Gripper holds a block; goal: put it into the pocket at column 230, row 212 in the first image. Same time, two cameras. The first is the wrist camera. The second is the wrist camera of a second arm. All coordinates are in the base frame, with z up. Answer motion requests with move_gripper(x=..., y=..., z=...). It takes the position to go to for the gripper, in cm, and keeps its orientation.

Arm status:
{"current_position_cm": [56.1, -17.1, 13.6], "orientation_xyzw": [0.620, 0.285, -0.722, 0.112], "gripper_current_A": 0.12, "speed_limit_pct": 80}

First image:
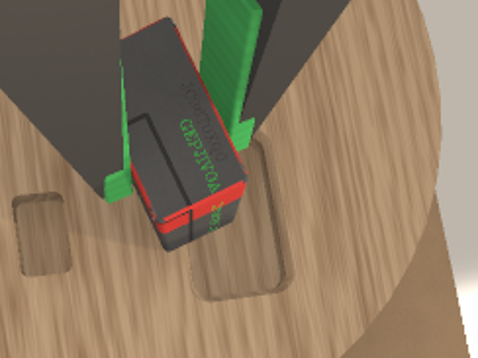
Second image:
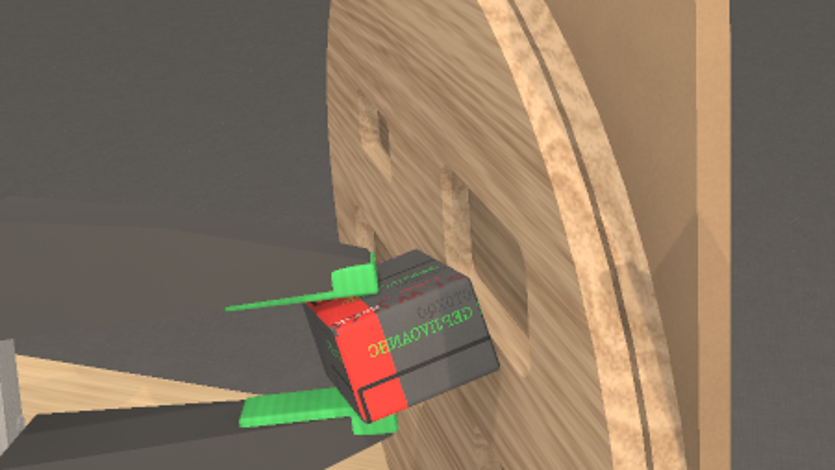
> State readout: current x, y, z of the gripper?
[56.1, -17.1, 13.6]
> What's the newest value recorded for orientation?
[0.620, 0.285, -0.722, 0.112]
